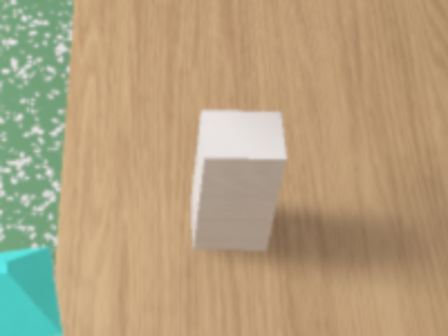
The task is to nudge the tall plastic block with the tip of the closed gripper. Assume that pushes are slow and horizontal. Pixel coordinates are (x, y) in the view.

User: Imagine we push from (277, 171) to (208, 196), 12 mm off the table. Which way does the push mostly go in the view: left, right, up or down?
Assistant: left

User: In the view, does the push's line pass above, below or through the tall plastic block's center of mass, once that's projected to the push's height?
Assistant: Above it

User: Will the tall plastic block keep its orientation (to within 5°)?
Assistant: No
